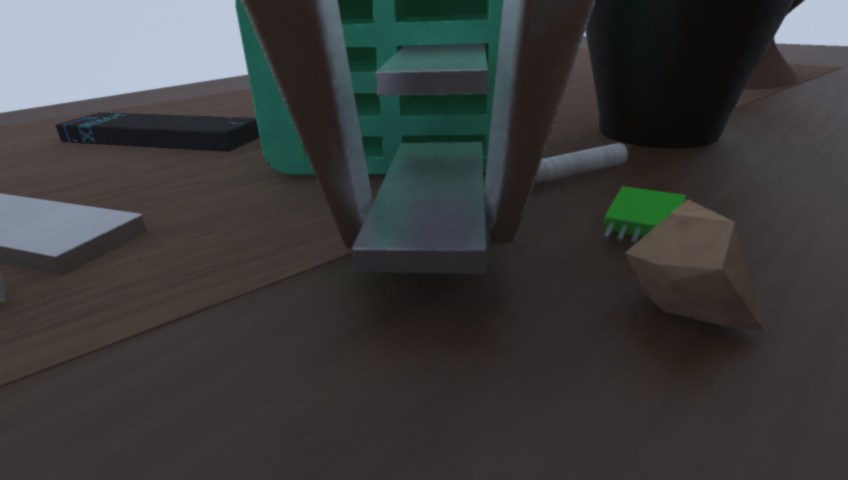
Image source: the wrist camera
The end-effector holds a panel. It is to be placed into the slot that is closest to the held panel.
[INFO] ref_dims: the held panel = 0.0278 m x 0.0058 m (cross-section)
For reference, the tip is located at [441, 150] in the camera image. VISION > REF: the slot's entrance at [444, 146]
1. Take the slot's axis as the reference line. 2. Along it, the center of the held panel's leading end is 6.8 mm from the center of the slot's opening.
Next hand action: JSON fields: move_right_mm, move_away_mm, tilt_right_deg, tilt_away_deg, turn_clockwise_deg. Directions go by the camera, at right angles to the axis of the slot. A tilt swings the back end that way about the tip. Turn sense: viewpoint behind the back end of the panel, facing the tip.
{"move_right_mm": 0.7, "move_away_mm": 0.5, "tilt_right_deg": 0, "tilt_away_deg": 0, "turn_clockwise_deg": 0}
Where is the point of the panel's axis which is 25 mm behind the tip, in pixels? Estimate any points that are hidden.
[436, 175]
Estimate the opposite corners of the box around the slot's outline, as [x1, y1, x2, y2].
[401, 135, 486, 157]
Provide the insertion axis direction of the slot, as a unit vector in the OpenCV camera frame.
[0.09, -0.45, 0.89]
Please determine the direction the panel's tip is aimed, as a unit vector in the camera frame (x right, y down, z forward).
[0.09, -0.45, 0.89]
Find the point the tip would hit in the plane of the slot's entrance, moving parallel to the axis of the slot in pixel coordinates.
[442, 145]
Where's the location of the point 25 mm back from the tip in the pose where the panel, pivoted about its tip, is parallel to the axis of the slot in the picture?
[436, 175]
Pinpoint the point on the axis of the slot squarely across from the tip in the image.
[442, 152]
